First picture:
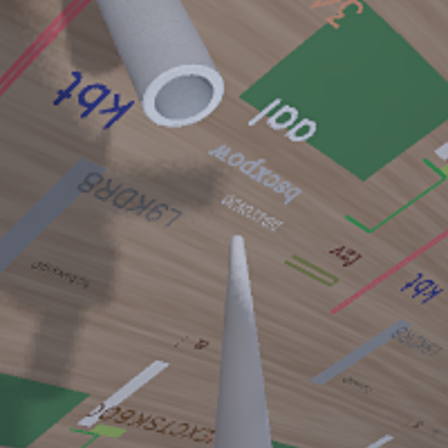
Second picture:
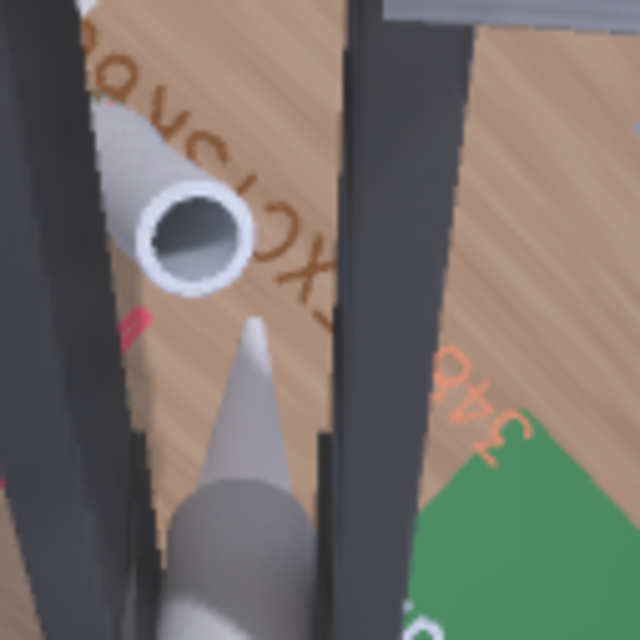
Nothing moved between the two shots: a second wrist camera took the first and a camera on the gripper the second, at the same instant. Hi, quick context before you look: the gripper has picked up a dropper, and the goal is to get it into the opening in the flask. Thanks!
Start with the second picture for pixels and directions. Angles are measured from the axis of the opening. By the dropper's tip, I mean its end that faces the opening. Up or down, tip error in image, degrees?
Up 12°
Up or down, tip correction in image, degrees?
Down 12°
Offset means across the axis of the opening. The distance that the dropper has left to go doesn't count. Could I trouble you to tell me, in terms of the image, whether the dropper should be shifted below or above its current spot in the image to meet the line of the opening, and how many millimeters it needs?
Above, 3.3 mm
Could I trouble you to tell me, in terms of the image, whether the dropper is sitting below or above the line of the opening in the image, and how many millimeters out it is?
Below, 3.3 mm
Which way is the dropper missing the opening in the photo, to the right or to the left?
It's missing it to the left.
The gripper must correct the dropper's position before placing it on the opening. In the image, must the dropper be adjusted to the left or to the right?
To the right
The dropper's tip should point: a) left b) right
a
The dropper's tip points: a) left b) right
b
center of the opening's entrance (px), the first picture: [184, 97]
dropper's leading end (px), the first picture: [236, 238]
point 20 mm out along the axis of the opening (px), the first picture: [216, 168]
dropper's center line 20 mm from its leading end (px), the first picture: [240, 344]
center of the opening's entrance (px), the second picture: [196, 239]
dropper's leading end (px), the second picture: [254, 324]
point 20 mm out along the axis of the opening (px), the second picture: [231, 270]
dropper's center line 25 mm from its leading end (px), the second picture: [247, 431]
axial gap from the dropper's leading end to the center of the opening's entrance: 34.1 mm
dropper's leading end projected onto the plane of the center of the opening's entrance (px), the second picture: [190, 263]
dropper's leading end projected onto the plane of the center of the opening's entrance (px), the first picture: [180, 110]
